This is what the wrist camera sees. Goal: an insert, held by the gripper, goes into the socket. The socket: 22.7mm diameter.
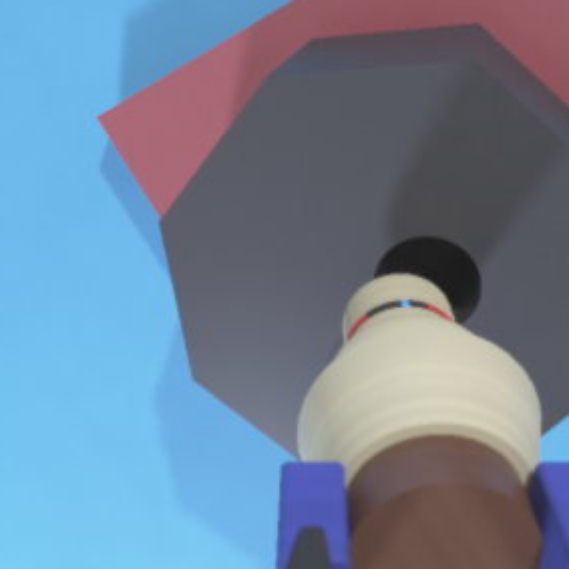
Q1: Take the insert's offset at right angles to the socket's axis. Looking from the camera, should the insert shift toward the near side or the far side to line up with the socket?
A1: Near side
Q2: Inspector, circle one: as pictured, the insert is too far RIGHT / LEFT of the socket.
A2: Left
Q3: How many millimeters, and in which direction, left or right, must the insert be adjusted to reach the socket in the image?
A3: 4.7 mm, right
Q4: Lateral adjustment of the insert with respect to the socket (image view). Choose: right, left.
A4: Right
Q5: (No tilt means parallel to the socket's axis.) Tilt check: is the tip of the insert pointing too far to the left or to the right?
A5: left
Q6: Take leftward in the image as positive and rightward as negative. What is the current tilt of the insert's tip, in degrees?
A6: 11°
